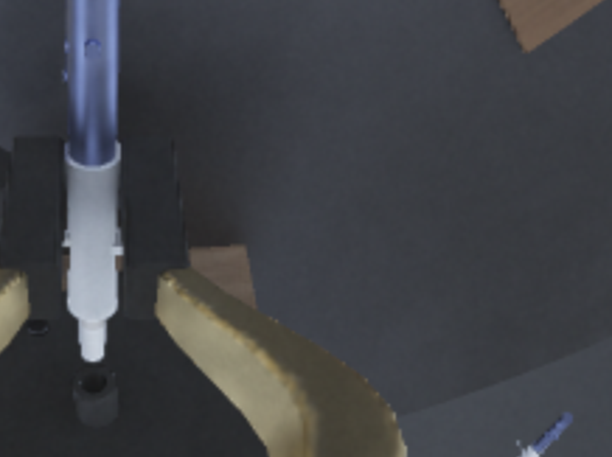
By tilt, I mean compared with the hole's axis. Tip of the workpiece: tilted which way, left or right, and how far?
4° to the left
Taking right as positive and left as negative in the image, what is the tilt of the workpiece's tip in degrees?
-4°
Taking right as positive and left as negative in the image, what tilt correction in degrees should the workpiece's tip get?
4°
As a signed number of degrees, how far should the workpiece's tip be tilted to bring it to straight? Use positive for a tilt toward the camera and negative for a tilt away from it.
-5°
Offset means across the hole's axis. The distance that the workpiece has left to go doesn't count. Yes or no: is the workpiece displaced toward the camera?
No
